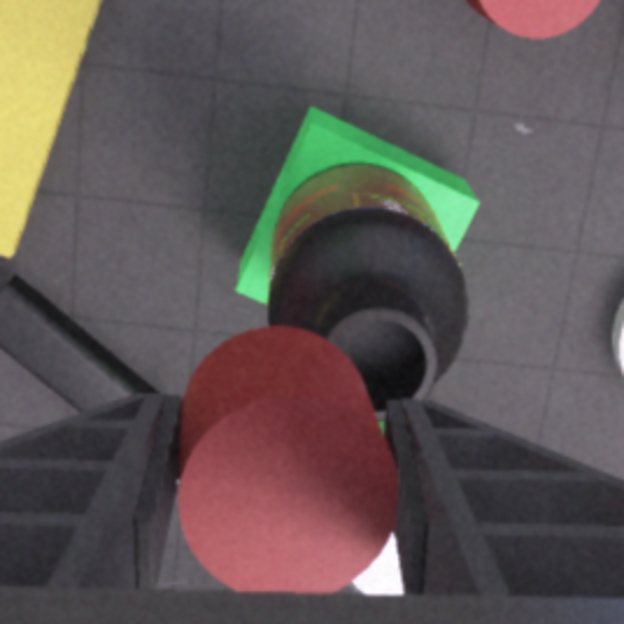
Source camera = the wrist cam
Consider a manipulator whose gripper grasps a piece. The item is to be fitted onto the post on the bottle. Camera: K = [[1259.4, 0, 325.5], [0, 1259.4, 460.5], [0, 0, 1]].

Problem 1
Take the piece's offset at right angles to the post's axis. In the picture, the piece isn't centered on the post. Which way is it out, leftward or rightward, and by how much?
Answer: Leftward, 13.1 mm
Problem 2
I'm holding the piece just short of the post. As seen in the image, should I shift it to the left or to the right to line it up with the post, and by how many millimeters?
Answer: To the right, 13.1 mm
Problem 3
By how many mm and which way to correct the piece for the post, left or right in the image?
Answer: 13.1 mm right
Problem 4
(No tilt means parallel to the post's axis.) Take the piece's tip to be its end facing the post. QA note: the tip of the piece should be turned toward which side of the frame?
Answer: Right
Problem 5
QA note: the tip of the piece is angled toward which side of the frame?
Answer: Left
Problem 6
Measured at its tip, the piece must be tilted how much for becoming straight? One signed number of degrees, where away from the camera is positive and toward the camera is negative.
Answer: -2°
